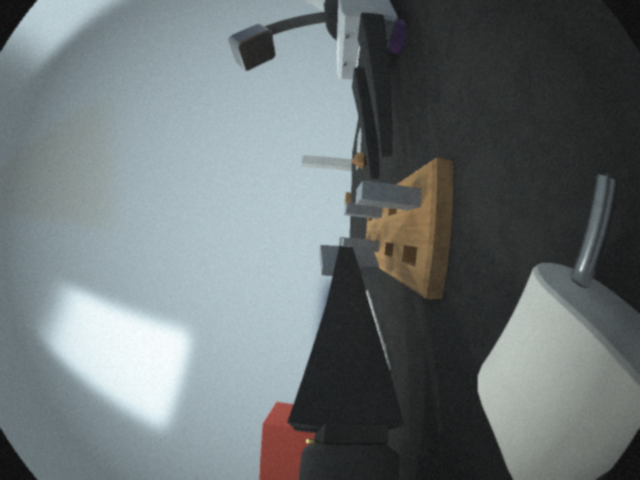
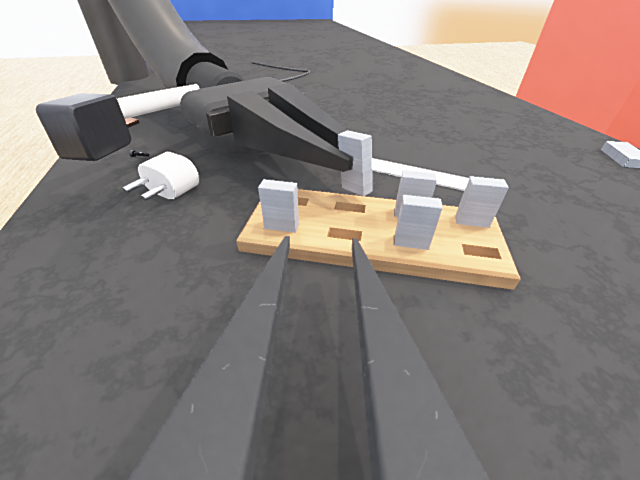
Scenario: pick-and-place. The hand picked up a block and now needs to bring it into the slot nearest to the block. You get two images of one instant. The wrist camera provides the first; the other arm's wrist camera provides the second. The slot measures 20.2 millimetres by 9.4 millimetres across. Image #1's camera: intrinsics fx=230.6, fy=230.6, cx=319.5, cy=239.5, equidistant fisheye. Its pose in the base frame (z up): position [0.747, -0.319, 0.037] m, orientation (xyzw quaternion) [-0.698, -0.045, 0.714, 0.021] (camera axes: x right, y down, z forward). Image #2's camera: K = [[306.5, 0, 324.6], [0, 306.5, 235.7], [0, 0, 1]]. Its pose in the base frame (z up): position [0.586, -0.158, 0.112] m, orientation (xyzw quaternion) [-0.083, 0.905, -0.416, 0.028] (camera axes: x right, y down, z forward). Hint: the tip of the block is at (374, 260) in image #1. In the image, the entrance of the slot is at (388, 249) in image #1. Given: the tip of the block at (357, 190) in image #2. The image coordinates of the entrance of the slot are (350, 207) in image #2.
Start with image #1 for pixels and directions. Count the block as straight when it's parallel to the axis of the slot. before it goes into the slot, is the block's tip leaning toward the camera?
no
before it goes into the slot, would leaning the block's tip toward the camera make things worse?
no
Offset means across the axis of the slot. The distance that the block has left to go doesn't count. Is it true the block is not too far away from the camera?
No
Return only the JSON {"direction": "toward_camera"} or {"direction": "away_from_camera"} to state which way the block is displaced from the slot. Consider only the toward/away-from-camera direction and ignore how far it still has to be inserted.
{"direction": "away_from_camera"}
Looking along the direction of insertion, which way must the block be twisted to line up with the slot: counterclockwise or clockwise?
counterclockwise
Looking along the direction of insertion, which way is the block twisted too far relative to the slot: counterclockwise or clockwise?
clockwise
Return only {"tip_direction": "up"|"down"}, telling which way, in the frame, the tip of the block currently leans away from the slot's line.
{"tip_direction": "up"}
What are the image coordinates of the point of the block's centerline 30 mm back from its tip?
(331, 260)
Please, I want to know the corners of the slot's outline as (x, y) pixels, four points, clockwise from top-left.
(385, 242), (393, 243), (392, 258), (384, 255)
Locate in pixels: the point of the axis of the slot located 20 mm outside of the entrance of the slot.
(359, 246)
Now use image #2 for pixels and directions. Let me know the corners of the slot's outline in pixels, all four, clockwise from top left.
(336, 201), (365, 204), (364, 213), (334, 209)
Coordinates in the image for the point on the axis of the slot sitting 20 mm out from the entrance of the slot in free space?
(352, 181)
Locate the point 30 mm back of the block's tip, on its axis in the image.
(354, 146)
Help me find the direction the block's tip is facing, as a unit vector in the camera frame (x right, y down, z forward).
[0.10, 0.81, 0.58]
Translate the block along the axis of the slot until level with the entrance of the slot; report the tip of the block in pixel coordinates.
(355, 200)
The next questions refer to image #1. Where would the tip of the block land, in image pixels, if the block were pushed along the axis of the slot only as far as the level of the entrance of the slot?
(386, 261)
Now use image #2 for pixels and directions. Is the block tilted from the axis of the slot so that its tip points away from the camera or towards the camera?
Towards
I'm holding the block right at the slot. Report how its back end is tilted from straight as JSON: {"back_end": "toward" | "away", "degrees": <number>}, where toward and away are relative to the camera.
{"back_end": "away", "degrees": 4.0}
